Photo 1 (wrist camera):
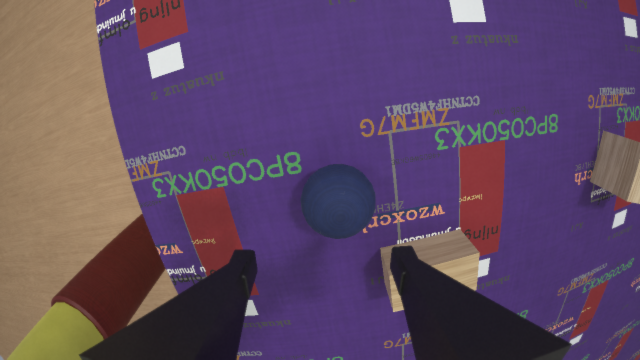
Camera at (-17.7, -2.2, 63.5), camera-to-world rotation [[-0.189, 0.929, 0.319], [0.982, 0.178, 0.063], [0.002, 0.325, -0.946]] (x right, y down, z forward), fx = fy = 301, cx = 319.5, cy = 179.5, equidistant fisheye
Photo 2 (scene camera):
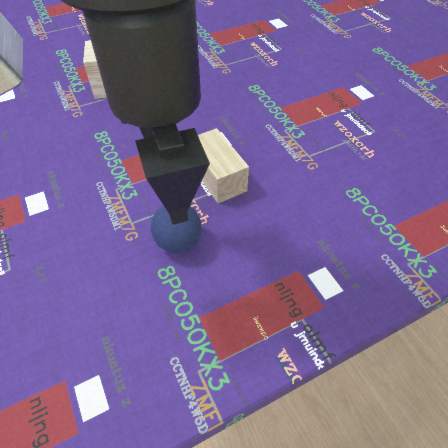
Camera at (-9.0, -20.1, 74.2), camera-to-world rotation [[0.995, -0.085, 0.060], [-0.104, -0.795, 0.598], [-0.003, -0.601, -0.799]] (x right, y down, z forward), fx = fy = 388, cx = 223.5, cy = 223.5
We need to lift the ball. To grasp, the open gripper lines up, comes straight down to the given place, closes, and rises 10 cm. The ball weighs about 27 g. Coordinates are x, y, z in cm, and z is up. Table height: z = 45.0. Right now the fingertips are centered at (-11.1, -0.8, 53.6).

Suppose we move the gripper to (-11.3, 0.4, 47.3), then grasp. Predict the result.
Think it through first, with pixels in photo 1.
Open fingertips: (296, 201) and (387, 198)
Their height above the table: 2.3 cm
Way in: clear.
The fingers overlap it by 2.1 cm from their tips.
Width at the pads: 4.3 cm
Once gripped, the pads press on it about 10° from head-on.
Weight: about 27 g
Center of mass: (338, 201), 0.1 cm horizontally from the middle of where it's gripped
The pads can hold that.
Answer: It's held firmly, and lifts cleanly.
